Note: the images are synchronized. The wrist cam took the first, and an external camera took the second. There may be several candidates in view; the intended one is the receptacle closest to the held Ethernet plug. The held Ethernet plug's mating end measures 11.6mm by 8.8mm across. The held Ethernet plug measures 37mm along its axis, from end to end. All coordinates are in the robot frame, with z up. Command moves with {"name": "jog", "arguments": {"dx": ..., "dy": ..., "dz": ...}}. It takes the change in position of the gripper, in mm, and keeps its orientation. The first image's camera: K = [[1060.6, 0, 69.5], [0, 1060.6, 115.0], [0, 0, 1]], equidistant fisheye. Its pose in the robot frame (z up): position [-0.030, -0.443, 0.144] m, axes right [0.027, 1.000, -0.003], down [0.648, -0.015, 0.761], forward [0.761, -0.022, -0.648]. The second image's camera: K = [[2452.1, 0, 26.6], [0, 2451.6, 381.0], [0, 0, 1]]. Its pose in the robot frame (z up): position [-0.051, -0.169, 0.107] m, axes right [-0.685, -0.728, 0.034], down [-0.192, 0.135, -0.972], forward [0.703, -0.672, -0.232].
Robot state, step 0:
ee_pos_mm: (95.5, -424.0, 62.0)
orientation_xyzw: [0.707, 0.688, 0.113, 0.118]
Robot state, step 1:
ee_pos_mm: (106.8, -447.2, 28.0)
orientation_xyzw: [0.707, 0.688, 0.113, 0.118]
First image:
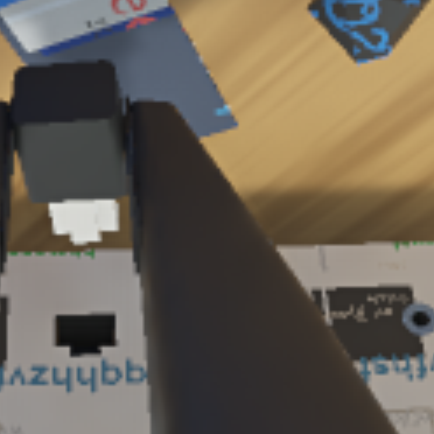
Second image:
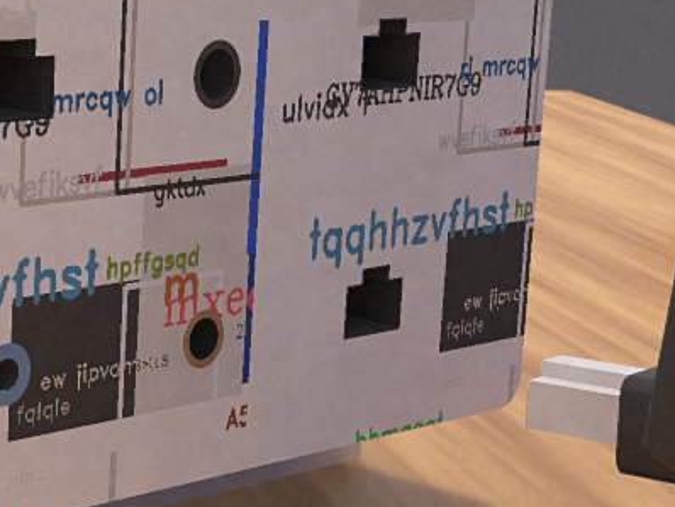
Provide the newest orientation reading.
[0.707, 0.688, 0.113, 0.118]

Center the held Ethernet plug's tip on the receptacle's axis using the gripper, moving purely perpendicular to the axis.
{"name": "jog", "arguments": {"dx": 0.0, "dy": -0.6, "dz": 6.8}}

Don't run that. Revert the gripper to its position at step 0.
{"name": "jog", "arguments": {"dx": -11.3, "dy": 23.2, "dz": 34.0}}

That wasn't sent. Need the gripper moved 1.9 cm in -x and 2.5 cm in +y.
{"name": "jog", "arguments": {"dx": -19.0, "dy": 25.0, "dz": 0.0}}
